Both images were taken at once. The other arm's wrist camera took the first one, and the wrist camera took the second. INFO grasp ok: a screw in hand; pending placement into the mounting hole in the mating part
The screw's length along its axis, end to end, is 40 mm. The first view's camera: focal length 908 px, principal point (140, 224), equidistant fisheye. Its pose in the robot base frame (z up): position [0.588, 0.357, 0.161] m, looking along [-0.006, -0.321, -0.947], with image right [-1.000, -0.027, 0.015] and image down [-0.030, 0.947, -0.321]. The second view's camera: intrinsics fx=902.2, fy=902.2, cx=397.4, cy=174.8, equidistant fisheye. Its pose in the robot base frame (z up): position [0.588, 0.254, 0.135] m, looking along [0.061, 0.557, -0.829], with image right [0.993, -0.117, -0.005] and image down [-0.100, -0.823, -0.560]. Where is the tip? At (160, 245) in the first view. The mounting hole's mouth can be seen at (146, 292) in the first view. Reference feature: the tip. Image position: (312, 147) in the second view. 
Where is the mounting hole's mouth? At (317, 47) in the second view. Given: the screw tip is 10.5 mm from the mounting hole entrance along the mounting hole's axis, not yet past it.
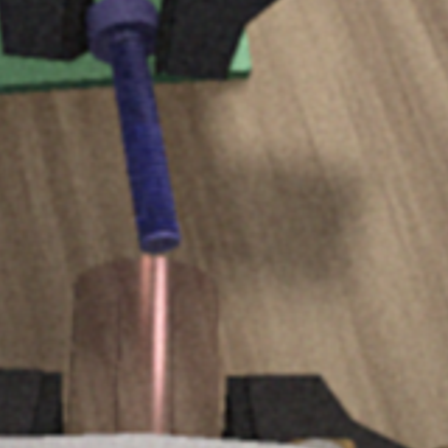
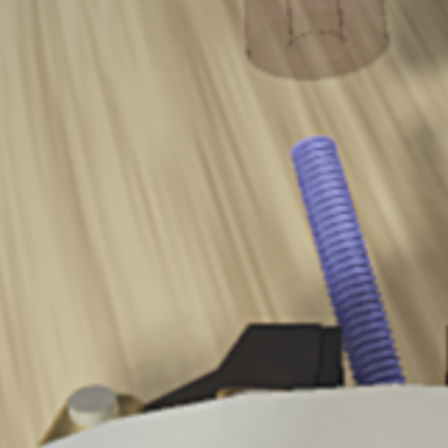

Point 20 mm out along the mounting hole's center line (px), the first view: (149, 160)
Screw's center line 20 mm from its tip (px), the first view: (139, 120)
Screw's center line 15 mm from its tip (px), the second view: (343, 256)
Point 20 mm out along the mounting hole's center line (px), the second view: (331, 201)
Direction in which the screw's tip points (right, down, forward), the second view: [-0.28, -0.86, 0.43]
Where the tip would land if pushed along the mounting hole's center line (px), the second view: (306, 72)
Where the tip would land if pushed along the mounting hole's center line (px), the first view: (159, 316)
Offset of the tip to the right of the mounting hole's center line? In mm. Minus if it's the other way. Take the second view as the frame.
-1.7
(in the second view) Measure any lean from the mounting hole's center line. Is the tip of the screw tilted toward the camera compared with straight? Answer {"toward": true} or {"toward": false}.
{"toward": false}
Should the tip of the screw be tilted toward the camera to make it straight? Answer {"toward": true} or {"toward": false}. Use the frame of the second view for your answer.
{"toward": true}
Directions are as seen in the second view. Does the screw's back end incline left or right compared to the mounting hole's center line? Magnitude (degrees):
Right, 9 degrees
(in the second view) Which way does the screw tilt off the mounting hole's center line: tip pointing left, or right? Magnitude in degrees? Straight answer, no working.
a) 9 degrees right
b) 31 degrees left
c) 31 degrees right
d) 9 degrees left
d
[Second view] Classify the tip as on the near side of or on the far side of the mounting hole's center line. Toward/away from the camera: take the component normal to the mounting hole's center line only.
Far side
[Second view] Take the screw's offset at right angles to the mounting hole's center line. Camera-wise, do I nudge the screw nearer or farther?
nearer
